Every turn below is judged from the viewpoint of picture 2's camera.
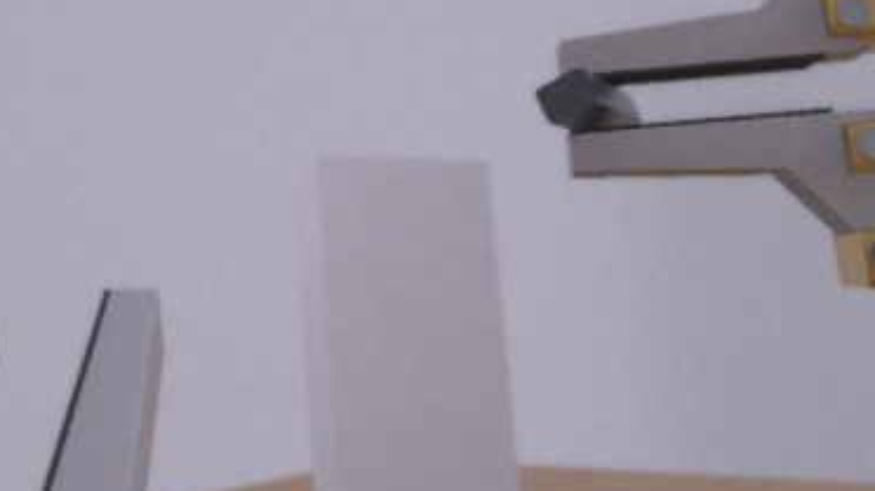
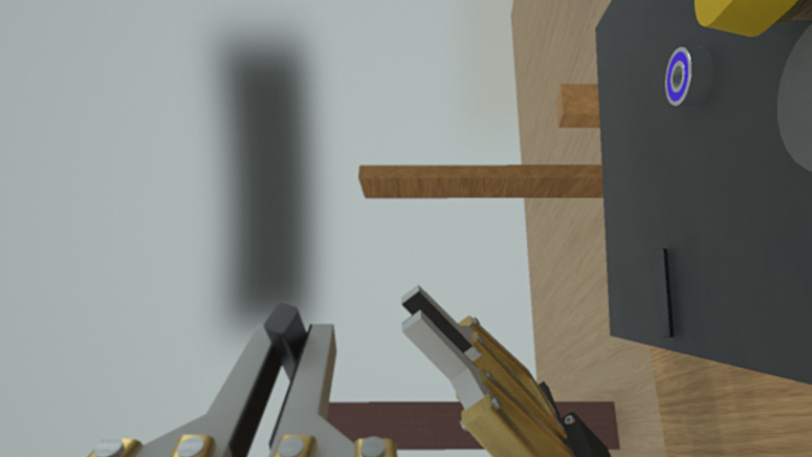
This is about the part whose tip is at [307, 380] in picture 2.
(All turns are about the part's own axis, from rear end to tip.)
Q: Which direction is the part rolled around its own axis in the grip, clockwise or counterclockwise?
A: clockwise

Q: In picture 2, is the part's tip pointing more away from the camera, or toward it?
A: away
